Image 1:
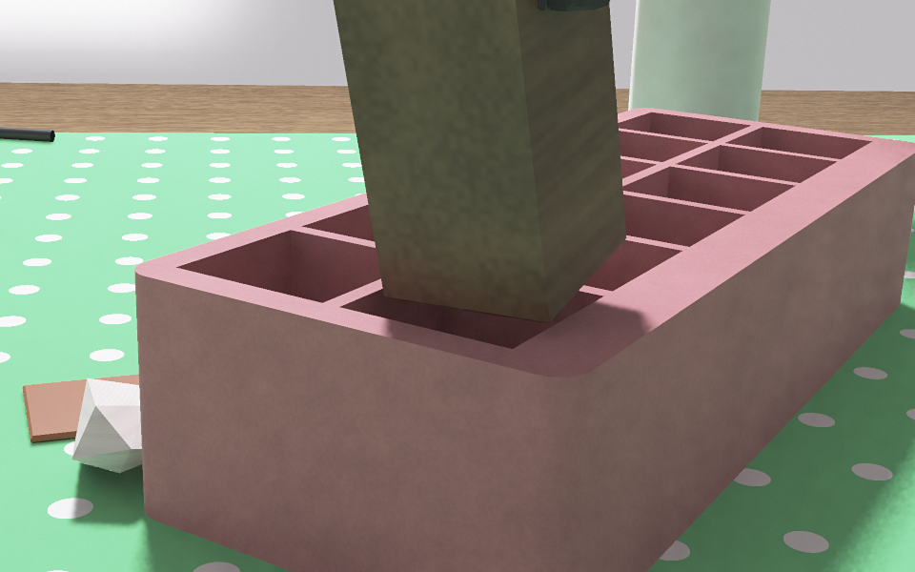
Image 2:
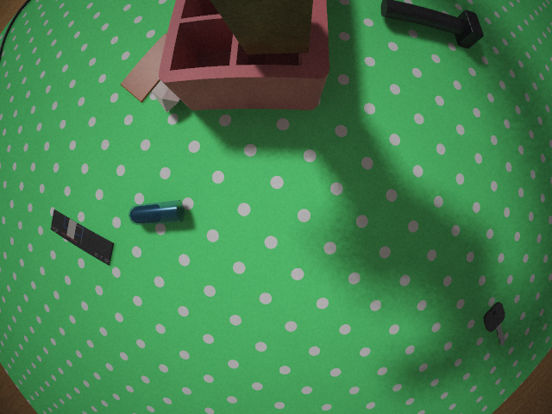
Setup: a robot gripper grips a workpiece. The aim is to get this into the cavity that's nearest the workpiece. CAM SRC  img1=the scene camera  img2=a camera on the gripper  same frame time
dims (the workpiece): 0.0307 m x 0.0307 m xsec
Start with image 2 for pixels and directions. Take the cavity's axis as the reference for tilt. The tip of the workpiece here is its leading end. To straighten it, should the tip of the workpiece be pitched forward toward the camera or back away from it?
The tip should be pitched forward toward the camera.

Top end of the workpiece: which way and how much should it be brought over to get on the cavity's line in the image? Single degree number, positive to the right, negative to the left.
4°

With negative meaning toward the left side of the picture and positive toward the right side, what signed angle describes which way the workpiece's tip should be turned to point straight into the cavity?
-4°

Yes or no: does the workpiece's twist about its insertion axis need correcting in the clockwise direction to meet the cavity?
Yes

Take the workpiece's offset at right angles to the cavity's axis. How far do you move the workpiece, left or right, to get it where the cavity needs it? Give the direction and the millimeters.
4.2 mm left

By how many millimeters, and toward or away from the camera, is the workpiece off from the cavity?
3.8 mm away from the camera.

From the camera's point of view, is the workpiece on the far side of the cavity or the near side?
The far side

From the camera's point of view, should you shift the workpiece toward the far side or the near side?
The near side
